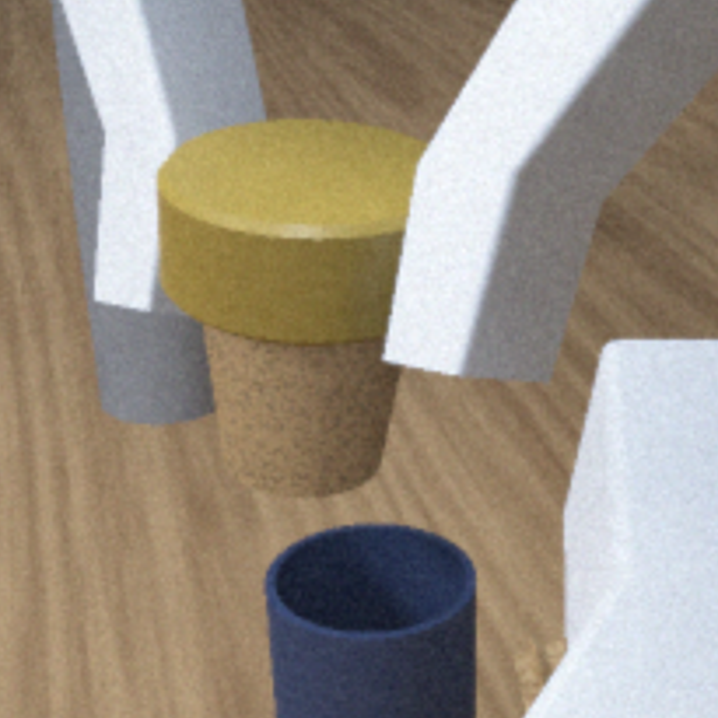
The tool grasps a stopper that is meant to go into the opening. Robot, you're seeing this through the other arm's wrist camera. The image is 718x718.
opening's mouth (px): (370, 577)
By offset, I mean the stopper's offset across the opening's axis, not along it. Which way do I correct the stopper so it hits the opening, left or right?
right
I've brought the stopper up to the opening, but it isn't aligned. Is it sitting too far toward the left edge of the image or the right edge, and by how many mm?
The left edge, 8 mm
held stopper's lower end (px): (302, 454)
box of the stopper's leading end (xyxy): [224, 414, 381, 497]
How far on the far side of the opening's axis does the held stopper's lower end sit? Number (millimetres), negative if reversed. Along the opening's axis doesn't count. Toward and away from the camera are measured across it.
3
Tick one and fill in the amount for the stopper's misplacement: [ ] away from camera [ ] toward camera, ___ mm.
Away from camera, 3 mm
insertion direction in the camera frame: [0.06, 0.85, 0.52]
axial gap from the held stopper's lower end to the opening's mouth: 17 mm
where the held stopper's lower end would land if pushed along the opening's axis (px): (310, 568)
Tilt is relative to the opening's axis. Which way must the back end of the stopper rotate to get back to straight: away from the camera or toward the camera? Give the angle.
Away from the camera, 4°
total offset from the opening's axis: 8 mm
